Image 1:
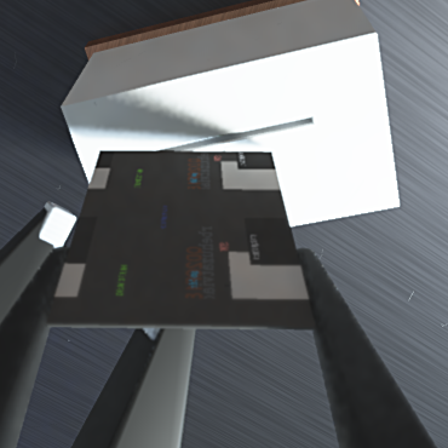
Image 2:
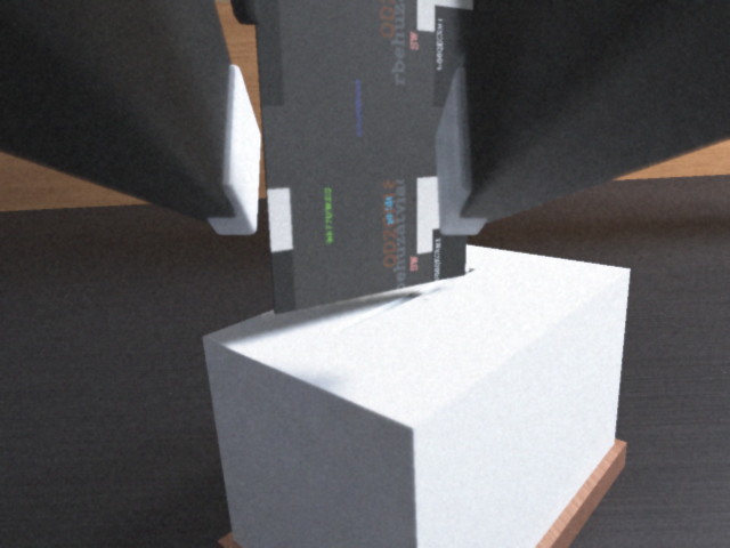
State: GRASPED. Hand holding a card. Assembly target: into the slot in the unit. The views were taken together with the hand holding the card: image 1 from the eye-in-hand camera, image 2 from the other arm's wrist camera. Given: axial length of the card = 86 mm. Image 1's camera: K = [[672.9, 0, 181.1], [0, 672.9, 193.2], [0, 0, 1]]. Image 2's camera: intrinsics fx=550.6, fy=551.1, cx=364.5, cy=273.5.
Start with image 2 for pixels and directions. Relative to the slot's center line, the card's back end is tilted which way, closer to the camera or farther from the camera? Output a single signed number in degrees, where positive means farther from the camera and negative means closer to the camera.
2.9
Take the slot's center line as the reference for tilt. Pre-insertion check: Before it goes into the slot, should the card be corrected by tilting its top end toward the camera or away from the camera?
Its top end should be tilted 2.9° toward the camera.
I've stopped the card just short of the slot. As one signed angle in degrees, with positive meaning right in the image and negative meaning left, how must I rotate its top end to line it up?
-1.7°
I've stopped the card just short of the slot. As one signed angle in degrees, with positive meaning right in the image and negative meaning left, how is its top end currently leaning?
1.7°
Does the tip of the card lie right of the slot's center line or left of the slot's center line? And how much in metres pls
left, 0.0083 m
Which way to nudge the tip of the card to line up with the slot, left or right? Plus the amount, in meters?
right, 0.0083 m
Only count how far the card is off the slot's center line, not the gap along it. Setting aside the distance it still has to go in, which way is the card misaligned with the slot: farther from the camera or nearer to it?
Nearer
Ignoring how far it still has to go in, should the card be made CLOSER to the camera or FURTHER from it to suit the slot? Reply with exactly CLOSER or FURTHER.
FURTHER
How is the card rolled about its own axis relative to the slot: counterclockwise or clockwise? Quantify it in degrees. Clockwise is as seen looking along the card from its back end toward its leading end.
clockwise, 14.9°
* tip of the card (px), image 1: (185, 151)
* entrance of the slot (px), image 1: (224, 138)
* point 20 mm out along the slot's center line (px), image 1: (223, 167)
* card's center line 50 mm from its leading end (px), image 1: (183, 234)
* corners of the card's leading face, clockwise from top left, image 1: (104, 149), (267, 150), (267, 153), (104, 152)
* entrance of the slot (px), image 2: (413, 295)
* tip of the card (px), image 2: (379, 292)
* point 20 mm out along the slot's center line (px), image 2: (411, 218)
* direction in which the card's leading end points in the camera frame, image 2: [0.02, 0.97, 0.25]
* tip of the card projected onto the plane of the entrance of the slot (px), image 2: (380, 309)
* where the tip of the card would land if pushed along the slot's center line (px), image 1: (186, 145)
